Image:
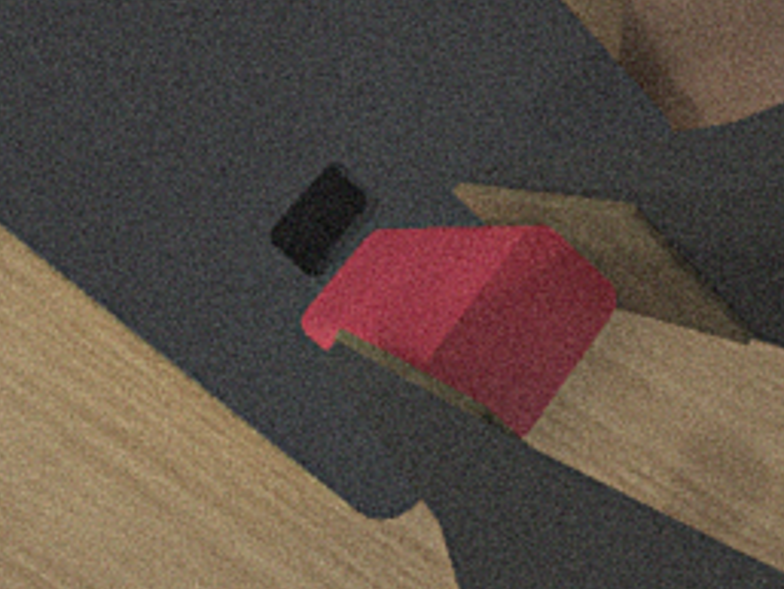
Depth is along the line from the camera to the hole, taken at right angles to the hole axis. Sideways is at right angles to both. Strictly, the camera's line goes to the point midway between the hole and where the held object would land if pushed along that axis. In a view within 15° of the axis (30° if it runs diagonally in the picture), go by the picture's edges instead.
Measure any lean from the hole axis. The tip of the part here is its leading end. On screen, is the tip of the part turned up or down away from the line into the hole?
down

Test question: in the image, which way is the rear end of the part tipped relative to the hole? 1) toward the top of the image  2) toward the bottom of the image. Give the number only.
1

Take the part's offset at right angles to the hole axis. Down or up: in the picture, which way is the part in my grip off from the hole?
down

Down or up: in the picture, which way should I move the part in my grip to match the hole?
up

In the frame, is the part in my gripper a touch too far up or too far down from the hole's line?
down

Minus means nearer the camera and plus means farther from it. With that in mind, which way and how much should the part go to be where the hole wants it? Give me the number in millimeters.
+2.4 mm

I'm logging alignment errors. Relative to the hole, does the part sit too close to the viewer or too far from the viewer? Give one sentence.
It sits too close to the viewer.

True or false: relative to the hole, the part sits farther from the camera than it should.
False

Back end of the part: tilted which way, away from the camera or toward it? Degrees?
Toward the camera, 5°
